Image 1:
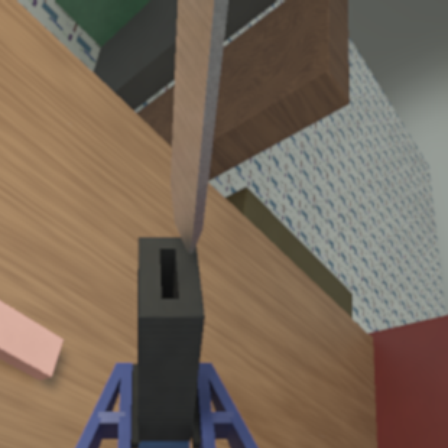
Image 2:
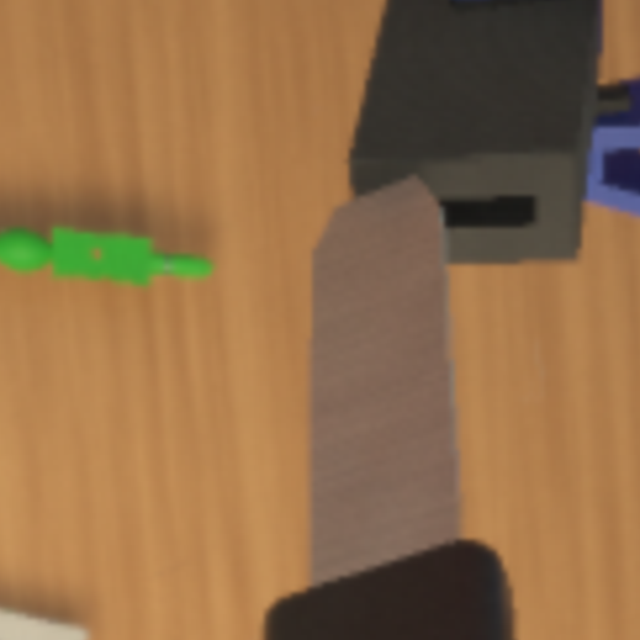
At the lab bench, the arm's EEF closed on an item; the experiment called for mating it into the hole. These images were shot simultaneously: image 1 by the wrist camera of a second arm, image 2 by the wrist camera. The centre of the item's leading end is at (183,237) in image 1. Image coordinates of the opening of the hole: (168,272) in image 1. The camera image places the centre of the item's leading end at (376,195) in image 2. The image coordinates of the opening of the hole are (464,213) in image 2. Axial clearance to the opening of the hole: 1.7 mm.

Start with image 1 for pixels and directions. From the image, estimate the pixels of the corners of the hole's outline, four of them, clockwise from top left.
(159,248), (175,248), (179,299), (161,299)

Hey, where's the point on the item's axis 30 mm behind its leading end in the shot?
(194,91)

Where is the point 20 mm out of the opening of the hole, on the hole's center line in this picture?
(173,175)

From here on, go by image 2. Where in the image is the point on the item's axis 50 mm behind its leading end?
(384,492)

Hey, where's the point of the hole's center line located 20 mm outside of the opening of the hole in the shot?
(445,322)

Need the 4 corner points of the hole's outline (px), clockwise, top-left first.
(391,200), (536,195), (537,225), (394,230)

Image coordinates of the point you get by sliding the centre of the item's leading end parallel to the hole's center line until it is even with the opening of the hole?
(378,186)

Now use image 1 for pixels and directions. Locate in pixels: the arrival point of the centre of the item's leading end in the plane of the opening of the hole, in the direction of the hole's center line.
(183,244)

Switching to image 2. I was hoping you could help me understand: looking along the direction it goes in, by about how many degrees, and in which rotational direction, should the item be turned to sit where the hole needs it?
15.1° clockwise

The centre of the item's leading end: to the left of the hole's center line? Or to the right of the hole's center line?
left

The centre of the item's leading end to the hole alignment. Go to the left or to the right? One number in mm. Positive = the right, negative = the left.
+10

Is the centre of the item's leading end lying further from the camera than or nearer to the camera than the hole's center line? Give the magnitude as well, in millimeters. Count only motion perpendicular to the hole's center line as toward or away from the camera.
nearer, 1 mm

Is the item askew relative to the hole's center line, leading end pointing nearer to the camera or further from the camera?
further

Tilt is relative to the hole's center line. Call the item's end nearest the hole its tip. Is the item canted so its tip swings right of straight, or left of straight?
Left

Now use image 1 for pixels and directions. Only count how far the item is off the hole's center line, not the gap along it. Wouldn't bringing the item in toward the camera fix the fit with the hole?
Yes
